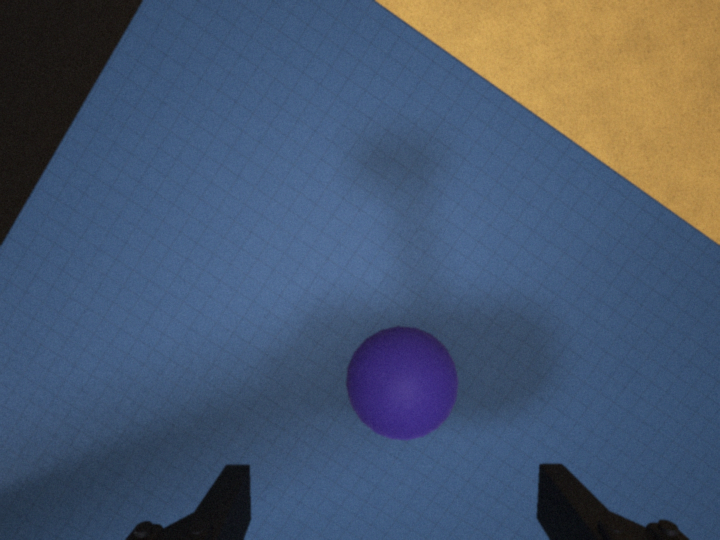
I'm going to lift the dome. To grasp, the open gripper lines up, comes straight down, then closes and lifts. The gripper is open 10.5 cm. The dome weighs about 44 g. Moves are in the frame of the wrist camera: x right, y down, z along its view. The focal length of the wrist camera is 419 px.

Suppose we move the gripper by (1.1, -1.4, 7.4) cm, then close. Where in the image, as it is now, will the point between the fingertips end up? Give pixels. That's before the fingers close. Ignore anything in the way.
(404, 394)

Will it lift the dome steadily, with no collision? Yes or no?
No
